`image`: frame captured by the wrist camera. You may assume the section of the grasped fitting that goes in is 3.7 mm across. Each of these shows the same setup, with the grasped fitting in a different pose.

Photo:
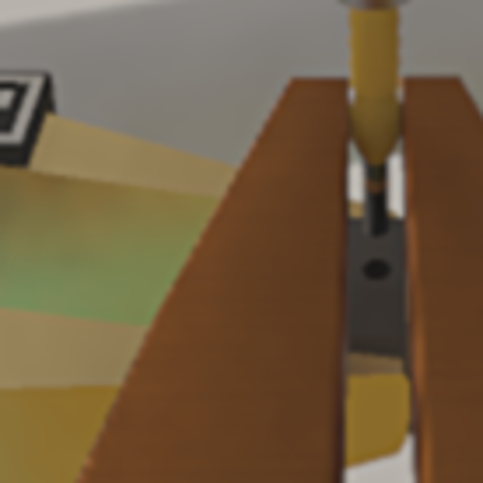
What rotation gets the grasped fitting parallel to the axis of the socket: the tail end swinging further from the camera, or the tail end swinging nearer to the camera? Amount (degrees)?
0°
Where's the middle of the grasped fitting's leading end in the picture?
(376, 227)

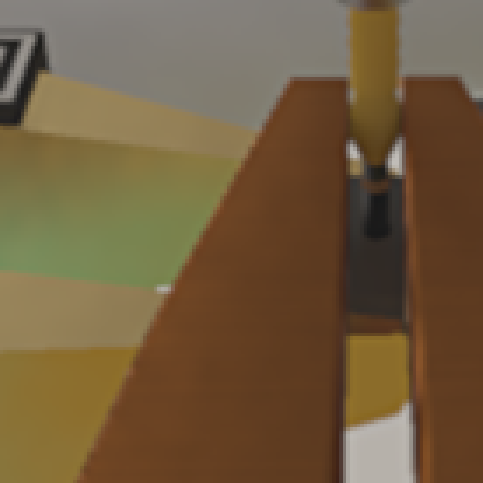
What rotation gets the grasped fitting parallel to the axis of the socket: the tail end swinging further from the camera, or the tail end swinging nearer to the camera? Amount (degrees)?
nearer, 2°
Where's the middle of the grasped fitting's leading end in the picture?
(376, 227)
